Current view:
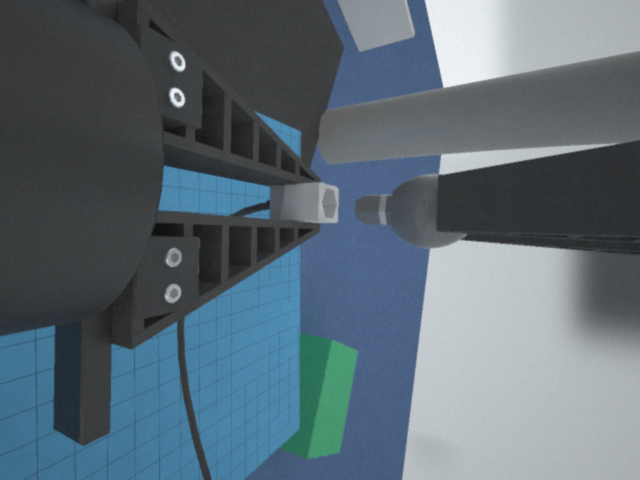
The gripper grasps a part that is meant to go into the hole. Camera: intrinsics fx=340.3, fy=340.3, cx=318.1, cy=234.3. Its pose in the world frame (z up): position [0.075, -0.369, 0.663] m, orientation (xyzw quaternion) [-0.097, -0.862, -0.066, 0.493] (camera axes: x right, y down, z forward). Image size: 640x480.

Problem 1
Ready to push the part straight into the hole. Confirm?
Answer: No. Tilt the part's tail end 4 degrees toward the camera, pivoting on its tip. Twist it 12 degrees clockwise, as seen from its tail end. Shift the part 2.4 mm up in the image and 4.0 mm toward the camera. Then push it straight in.
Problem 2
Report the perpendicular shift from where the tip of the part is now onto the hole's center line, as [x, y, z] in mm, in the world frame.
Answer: [3.6, -3.0, 0.1]
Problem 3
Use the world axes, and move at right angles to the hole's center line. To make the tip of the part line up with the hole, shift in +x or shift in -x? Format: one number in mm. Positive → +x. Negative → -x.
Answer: 3.6
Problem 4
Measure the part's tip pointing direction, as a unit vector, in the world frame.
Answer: [0.10, -0.05, -0.99]
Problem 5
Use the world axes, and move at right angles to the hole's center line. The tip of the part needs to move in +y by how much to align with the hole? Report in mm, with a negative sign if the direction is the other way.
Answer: -3.0
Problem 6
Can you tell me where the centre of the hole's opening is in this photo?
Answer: (329, 203)
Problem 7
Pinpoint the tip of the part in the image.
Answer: (357, 208)
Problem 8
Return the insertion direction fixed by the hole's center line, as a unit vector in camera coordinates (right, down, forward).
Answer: [-0.88, -0.02, 0.48]
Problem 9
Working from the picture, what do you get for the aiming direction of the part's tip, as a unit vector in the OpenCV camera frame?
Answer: [-0.91, -0.04, 0.41]
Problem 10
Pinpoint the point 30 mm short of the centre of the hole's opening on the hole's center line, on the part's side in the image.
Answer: (405, 201)
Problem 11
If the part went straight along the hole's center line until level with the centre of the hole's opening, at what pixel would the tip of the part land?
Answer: (334, 209)
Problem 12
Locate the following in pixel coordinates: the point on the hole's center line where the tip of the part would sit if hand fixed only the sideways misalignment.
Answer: (353, 202)
